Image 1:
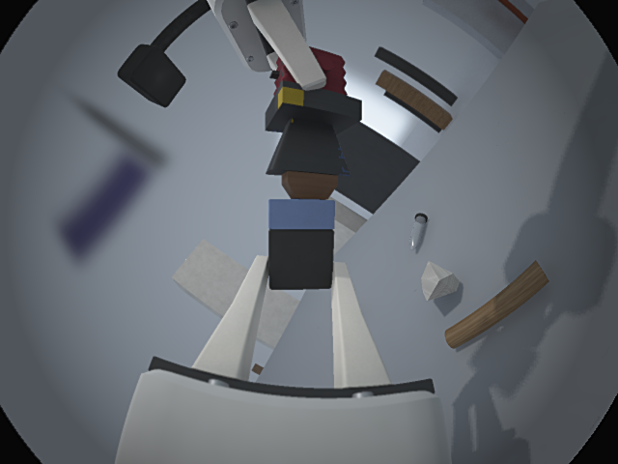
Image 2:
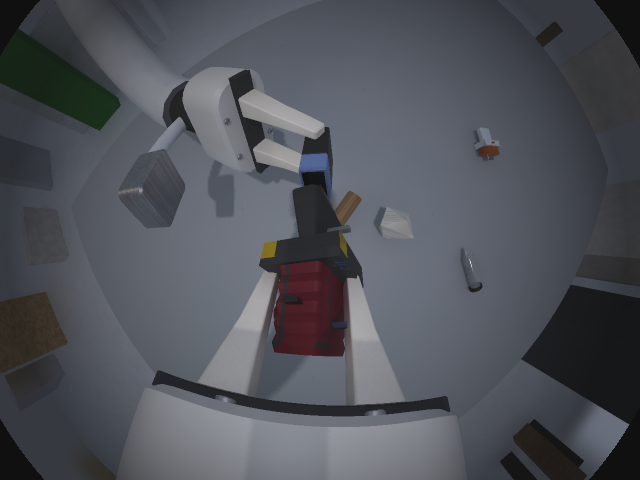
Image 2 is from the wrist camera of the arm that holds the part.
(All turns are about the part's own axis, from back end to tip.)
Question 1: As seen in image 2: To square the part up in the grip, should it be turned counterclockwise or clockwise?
clockwise
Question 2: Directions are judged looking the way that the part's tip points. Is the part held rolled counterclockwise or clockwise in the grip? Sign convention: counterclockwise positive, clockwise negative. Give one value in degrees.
25.4
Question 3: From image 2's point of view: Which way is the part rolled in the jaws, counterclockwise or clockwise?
counterclockwise
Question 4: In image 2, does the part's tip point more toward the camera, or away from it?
away
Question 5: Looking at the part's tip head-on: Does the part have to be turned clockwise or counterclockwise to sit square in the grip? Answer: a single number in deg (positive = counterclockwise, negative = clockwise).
25.4
